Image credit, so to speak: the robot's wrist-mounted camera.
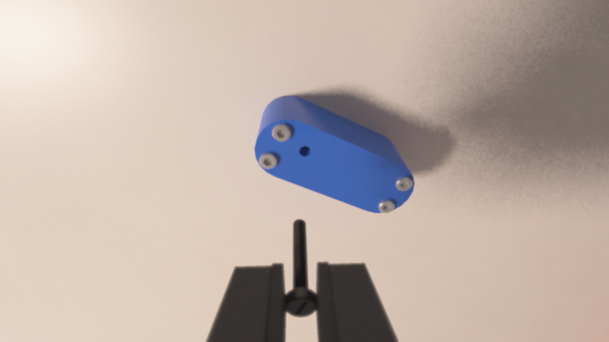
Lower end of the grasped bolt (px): (299, 223)
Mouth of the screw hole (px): (304, 151)
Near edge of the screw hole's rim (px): (304, 146)
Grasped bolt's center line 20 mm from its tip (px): (300, 302)
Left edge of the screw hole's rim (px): (299, 151)
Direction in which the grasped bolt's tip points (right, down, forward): [-0.03, -0.53, 0.85]
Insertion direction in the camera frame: [-0.03, -0.53, 0.85]
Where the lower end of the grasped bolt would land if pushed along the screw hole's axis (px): (298, 167)
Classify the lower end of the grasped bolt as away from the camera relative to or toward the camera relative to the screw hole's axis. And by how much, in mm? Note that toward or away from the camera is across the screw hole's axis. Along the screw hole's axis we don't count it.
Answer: Away, 5 mm
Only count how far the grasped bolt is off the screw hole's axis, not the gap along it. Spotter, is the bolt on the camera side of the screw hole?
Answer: No
